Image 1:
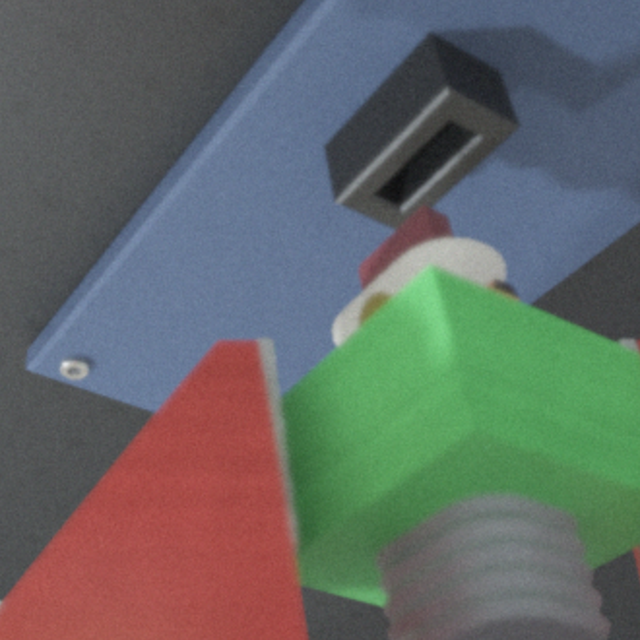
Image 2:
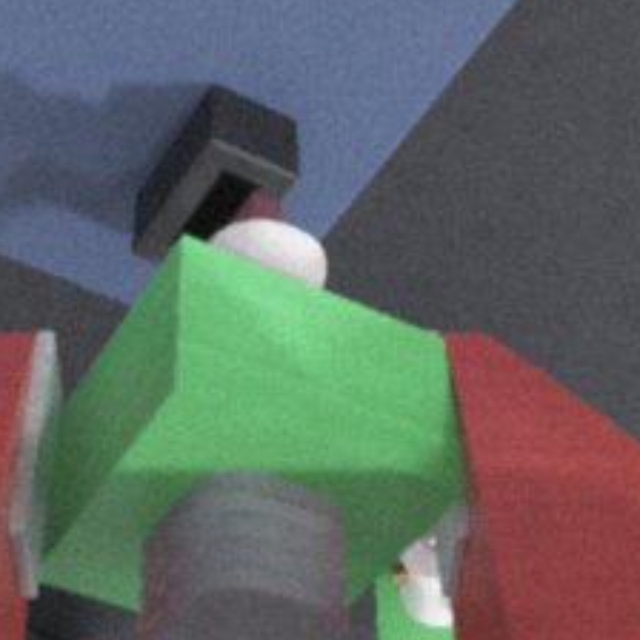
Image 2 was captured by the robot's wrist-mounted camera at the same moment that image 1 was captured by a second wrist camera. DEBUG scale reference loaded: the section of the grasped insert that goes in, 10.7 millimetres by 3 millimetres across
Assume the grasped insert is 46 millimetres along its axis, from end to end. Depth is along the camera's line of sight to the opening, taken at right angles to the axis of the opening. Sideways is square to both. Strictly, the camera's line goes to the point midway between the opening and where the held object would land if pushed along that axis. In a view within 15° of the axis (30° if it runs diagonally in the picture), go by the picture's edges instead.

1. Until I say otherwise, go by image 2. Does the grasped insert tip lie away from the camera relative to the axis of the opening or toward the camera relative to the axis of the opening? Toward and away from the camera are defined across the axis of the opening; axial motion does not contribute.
toward
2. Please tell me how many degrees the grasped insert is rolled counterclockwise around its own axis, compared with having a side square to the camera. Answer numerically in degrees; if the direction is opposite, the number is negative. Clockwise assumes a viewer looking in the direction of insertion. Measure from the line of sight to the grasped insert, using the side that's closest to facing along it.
-29
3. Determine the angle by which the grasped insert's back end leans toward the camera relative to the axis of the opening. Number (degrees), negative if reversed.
0
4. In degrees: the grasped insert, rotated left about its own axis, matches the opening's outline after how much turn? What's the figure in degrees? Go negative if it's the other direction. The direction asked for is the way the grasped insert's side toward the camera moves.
-1
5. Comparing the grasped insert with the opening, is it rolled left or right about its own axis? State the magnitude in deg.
left, 1 degree
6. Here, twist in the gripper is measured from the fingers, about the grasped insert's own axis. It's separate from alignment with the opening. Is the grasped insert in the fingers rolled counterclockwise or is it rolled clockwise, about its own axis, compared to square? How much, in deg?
clockwise, 28 degrees
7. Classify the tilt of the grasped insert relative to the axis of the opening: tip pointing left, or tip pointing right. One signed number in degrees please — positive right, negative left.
0
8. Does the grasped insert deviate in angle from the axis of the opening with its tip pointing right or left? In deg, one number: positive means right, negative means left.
0
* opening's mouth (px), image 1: (424, 168)
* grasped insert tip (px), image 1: (400, 240)
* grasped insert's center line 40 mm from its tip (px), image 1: (484, 587)
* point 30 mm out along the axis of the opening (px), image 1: (486, 393)
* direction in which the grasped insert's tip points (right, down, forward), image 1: [0.00, -0.78, 0.62]
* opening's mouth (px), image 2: (213, 218)
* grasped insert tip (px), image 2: (240, 232)
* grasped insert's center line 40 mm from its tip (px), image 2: (241, 579)
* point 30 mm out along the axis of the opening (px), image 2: (208, 442)
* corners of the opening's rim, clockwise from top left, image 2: (223, 172), (258, 187), (202, 261), (169, 248)
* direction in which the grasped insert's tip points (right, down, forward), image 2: [0.00, -0.66, 0.75]
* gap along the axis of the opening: 6.8 mm
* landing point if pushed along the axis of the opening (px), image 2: (240, 188)
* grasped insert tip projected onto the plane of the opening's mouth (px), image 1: (390, 196)
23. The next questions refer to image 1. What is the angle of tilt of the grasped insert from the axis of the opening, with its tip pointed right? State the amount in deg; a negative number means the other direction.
0
